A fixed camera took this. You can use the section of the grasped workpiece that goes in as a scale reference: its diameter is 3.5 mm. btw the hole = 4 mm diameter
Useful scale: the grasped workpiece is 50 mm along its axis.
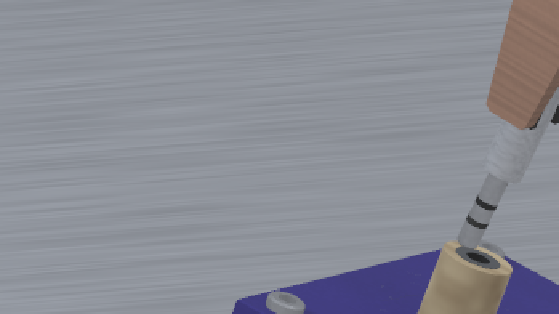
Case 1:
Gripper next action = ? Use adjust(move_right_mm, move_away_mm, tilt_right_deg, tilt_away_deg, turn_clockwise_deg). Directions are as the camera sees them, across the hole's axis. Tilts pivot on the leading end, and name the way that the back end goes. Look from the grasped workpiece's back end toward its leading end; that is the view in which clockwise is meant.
adjust(2.6, 6.4, -5, 6, 0)
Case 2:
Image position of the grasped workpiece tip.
(465, 245)
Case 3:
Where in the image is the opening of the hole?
(478, 258)
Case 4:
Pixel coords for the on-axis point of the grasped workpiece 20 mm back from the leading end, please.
(517, 138)
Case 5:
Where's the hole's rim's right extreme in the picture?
(489, 262)
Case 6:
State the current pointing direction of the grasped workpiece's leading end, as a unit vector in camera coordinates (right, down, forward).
[-0.42, 0.80, 0.42]
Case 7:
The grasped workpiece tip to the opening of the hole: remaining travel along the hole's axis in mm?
3.4 mm
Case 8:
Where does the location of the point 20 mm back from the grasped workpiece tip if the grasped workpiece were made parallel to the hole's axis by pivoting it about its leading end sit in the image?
(509, 130)
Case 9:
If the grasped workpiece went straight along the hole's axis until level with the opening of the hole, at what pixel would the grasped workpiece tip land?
(458, 263)
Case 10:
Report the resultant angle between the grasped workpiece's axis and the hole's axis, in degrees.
7°
